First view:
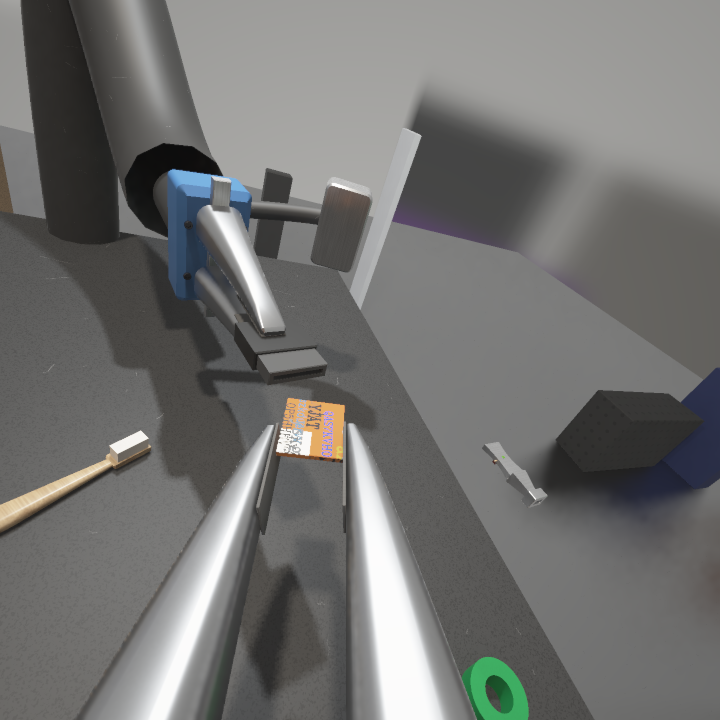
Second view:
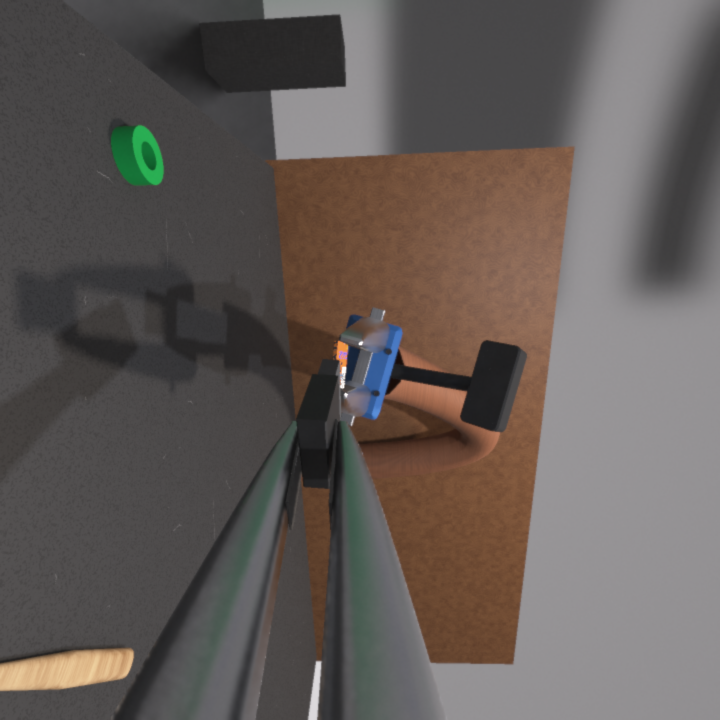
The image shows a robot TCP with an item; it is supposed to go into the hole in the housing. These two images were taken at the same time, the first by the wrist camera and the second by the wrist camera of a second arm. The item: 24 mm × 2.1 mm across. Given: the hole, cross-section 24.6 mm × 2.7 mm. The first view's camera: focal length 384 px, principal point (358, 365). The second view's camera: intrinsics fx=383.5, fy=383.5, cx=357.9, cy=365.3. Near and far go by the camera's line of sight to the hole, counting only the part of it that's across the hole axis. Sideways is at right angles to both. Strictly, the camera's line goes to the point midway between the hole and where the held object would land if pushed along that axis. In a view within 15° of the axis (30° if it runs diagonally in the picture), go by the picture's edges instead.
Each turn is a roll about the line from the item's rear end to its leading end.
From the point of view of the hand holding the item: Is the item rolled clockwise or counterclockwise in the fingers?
Clockwise
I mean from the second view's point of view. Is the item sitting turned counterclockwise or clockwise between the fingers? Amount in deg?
Counterclockwise, 10°
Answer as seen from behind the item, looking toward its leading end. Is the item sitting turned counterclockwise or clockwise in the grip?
Clockwise
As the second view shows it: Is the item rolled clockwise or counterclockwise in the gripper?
Counterclockwise
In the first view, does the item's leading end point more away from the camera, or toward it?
Away
